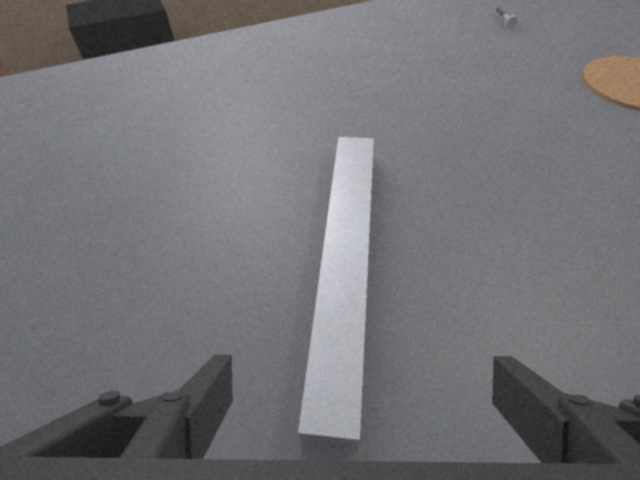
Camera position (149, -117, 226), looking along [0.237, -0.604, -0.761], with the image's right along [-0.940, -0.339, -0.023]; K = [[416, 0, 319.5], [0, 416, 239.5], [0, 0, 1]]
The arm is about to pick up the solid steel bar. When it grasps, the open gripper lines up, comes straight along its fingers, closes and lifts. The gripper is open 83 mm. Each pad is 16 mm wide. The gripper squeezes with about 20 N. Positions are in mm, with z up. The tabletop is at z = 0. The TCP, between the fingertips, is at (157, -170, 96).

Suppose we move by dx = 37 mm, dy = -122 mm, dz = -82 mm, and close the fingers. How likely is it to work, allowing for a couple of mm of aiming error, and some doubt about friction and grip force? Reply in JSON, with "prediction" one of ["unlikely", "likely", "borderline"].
{"prediction": "likely"}

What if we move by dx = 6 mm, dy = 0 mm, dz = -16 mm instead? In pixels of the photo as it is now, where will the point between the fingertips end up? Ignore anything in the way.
(341, 391)

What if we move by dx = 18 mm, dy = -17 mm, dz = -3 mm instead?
(327, 322)
